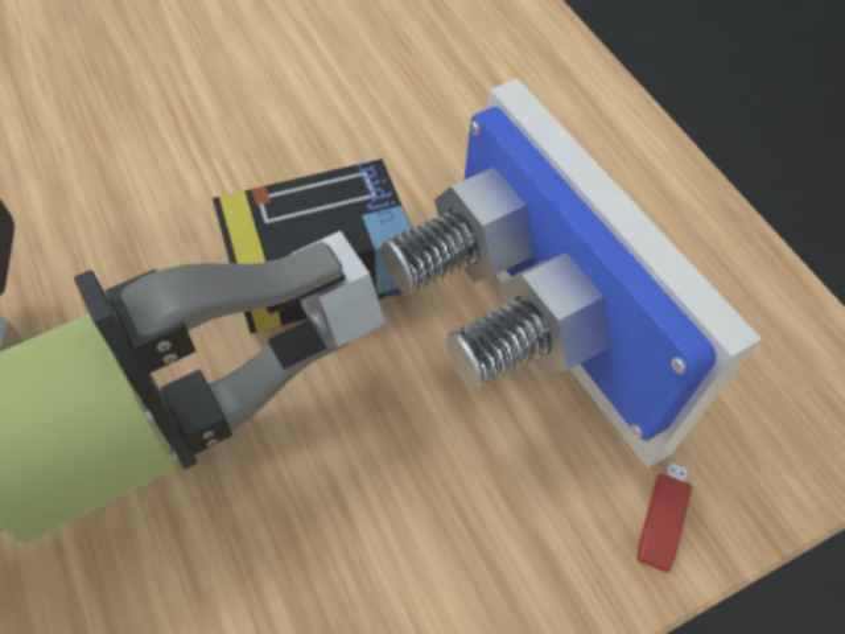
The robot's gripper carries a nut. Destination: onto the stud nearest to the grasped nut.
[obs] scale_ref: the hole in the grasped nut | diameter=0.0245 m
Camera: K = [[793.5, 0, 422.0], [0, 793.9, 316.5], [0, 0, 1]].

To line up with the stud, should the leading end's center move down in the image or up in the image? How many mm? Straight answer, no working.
2 mm down

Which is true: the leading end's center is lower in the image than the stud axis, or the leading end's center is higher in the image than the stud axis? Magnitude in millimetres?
2 mm higher

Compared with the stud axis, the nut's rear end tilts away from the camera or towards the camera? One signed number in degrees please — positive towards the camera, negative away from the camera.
-1

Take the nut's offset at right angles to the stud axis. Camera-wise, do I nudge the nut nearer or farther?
nearer

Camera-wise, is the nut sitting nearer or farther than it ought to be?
farther
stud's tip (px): [395, 268]
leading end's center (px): [357, 280]
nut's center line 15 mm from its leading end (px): [323, 297]
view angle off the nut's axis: 77 deg
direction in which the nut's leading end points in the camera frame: [0.86, -0.43, 0.28]
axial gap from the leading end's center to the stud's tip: 15 mm
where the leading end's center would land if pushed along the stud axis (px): [391, 264]
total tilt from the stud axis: 1 deg
